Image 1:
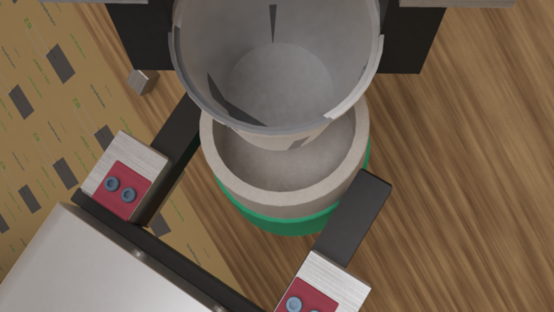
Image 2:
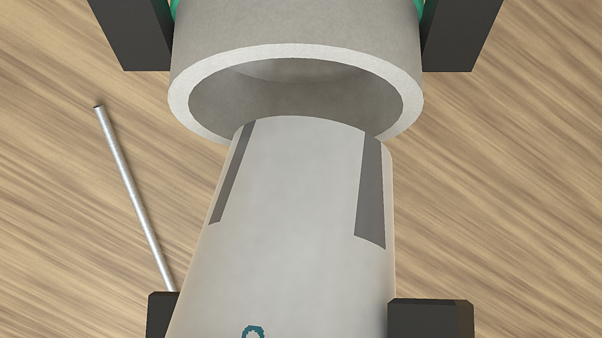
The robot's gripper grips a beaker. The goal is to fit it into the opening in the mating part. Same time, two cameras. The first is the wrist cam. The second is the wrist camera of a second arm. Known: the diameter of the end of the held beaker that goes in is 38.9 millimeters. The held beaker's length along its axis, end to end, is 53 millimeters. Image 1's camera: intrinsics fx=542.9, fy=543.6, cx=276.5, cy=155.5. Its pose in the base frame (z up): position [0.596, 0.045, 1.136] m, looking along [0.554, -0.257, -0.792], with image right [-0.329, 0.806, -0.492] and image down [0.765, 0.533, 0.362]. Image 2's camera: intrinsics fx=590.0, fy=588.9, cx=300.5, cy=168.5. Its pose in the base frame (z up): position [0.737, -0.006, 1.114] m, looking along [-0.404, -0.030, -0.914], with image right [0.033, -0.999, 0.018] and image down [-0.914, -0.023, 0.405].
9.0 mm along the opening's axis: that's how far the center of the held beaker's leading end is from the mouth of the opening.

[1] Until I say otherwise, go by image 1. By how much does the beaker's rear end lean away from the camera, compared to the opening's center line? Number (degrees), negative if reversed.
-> -8

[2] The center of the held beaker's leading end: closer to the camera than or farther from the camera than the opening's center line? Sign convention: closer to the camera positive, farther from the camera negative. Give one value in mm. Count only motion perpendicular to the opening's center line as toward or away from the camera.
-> -6.3

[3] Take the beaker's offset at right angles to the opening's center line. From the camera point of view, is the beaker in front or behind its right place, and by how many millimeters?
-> Behind, 6.3 mm

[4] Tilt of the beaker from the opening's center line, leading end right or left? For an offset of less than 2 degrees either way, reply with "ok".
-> Left

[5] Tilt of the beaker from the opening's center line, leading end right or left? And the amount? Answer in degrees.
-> 3 degrees left
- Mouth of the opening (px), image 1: (283, 121)
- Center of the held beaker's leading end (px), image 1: (279, 94)
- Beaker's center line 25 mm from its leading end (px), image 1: (277, 69)
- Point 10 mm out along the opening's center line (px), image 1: (280, 111)
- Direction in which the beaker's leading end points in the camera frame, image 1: [0.02, 0.19, 0.98]
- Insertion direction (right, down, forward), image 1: [0.10, 0.31, 0.95]
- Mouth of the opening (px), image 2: (295, 112)
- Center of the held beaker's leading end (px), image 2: (311, 154)
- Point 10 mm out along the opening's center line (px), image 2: (295, 150)
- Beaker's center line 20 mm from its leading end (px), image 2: (299, 232)
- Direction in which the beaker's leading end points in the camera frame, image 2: [0.14, -0.91, 0.39]
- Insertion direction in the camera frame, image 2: [0.01, -0.94, 0.33]
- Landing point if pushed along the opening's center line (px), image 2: (311, 120)
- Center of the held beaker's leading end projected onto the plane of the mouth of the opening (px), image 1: (281, 105)
